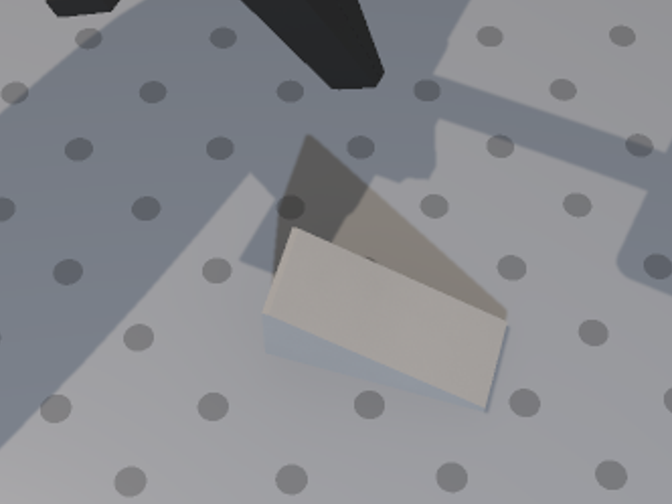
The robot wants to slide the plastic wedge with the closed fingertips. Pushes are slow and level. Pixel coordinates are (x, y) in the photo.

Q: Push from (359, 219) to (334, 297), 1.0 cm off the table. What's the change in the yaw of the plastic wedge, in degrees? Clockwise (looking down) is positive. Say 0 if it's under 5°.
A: -15
